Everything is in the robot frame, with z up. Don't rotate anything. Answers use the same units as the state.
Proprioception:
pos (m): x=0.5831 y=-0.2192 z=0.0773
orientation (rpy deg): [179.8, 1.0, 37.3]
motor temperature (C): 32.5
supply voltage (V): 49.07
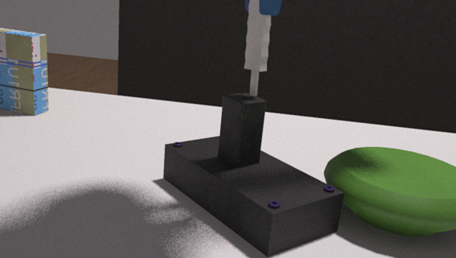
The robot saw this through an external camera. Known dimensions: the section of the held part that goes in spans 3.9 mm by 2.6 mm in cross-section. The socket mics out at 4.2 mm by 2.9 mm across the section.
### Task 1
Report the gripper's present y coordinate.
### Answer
-0.2192
